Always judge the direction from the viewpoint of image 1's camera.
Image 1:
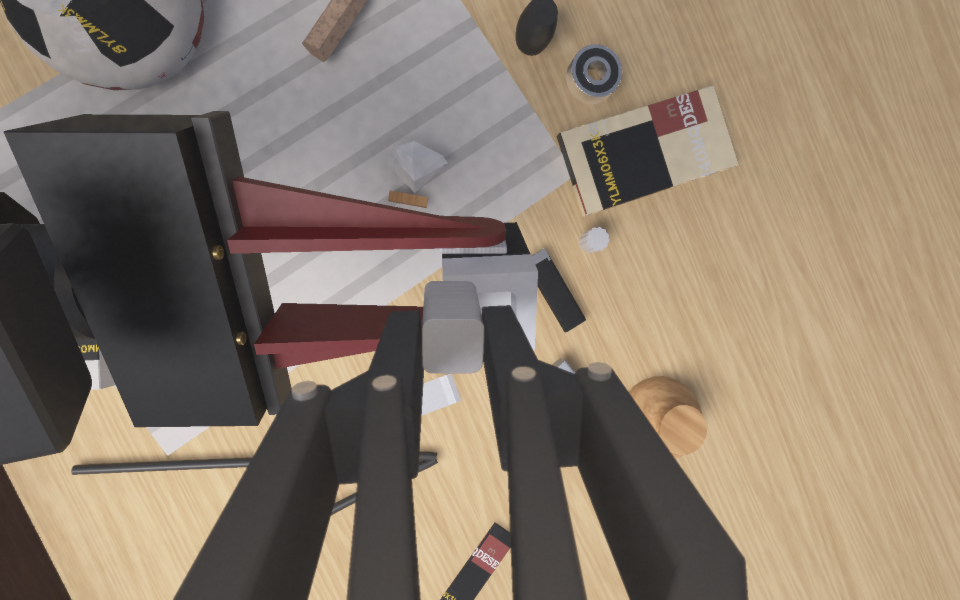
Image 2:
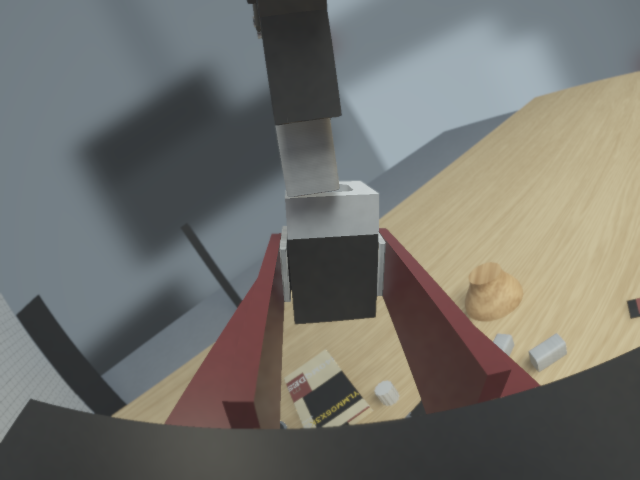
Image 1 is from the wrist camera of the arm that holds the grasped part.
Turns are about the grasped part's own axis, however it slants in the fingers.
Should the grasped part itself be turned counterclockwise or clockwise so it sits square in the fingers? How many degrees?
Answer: counterclockwise, 3.8°
